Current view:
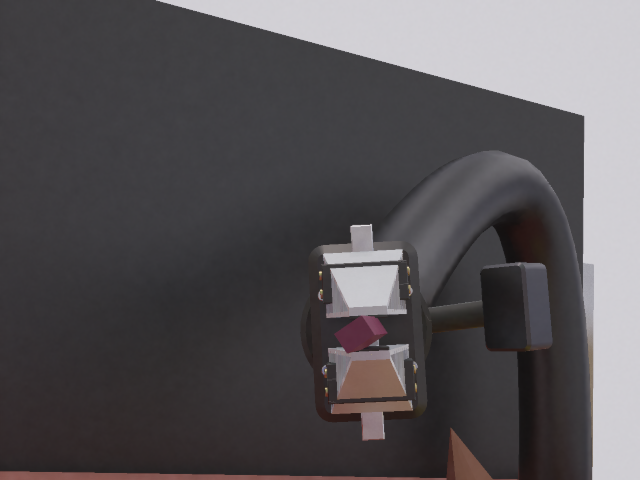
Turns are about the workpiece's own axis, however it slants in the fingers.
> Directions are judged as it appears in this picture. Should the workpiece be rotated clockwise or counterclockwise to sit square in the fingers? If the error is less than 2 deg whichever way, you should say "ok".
Clockwise
